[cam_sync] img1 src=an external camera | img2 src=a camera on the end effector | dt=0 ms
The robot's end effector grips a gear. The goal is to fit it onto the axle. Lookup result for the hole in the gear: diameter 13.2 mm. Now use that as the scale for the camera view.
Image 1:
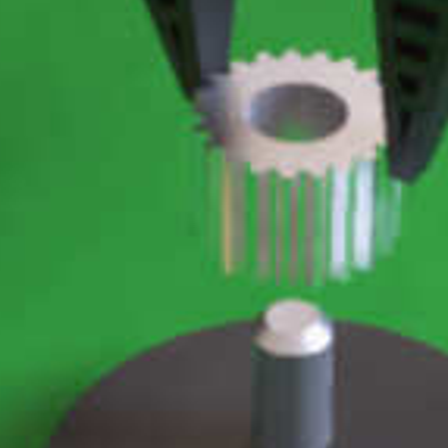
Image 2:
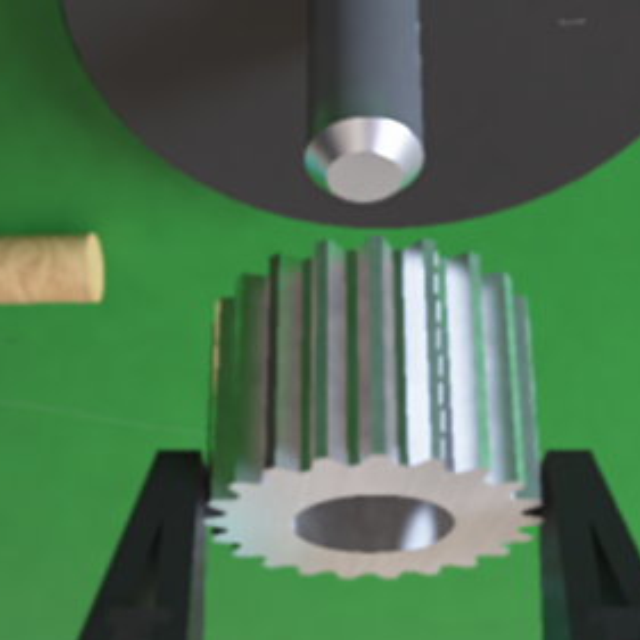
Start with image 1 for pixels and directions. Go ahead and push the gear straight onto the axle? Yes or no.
Yes. It's lined up and straight, so guide it straight on.
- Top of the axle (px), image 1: [292, 317]
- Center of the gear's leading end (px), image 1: [295, 222]
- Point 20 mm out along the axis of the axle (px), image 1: [293, 200]
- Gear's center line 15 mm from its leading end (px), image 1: [296, 131]
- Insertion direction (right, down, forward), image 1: [-0.04, 0.83, 0.56]
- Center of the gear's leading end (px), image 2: [369, 331]
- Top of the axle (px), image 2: [364, 177]
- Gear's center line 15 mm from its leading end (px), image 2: [372, 490]
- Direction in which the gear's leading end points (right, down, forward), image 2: [0.00, -0.94, 0.34]
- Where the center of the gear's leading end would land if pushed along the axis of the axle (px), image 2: [367, 177]
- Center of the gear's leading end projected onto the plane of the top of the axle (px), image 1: [294, 318]
